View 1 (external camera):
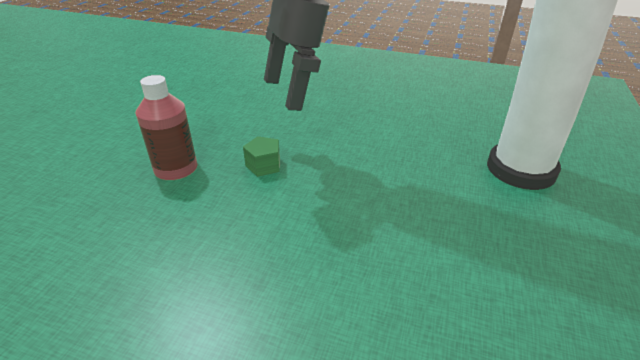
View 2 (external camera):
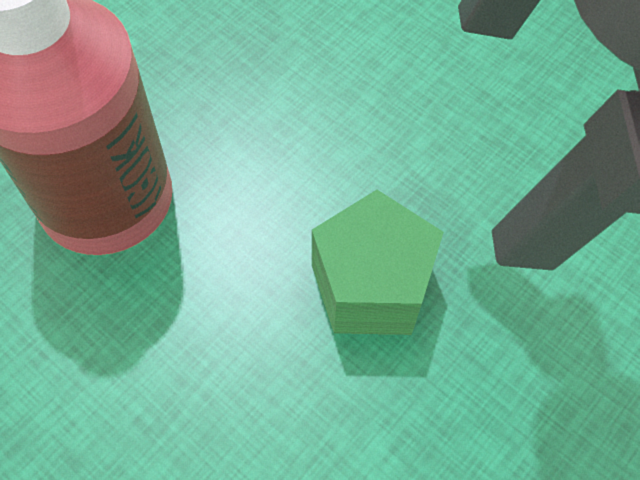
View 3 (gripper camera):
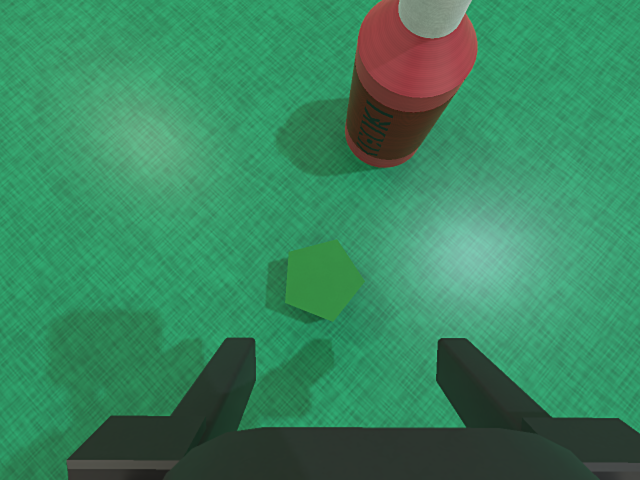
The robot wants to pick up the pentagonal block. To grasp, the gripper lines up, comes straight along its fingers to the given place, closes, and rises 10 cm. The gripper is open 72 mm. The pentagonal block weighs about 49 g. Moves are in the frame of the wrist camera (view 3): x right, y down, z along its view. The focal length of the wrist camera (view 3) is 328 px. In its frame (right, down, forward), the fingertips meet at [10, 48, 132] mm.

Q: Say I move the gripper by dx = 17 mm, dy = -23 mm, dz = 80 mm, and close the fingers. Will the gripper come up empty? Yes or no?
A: Yes
